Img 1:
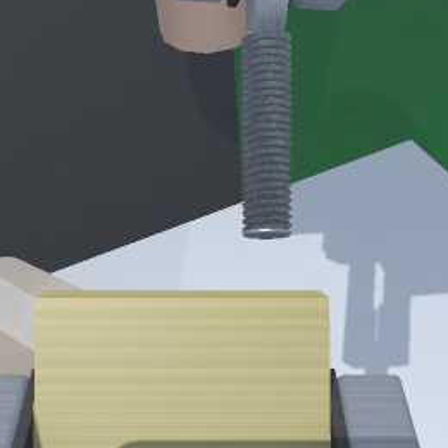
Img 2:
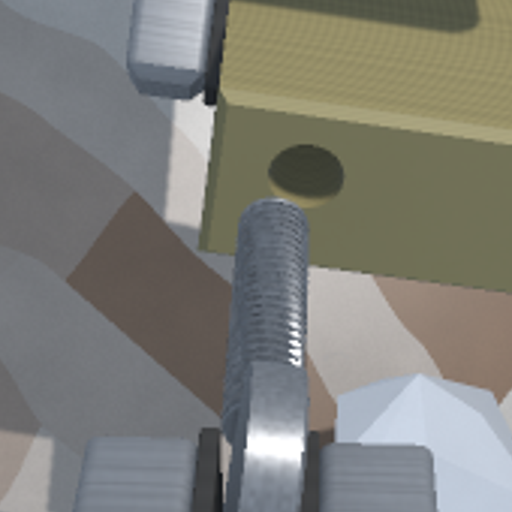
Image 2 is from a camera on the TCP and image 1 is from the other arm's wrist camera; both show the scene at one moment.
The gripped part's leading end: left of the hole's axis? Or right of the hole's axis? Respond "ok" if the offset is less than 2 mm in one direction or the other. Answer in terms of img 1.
right
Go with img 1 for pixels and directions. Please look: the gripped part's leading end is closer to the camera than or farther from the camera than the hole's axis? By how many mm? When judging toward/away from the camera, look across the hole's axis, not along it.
0.6 mm farther
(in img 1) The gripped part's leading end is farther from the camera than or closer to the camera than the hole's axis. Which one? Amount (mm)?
0.6 mm farther
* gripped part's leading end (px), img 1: (266, 235)
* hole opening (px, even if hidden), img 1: (245, 293)
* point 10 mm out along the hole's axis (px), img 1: (245, 207)
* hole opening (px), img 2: (305, 176)
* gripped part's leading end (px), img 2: (273, 224)
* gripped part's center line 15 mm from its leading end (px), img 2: (266, 347)
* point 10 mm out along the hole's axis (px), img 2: (303, 248)
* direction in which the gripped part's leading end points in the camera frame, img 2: [0.04, -0.69, 0.72]
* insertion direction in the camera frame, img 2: [0.04, -0.69, 0.72]
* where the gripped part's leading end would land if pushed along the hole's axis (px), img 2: (276, 176)
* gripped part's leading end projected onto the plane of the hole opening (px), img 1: (267, 294)
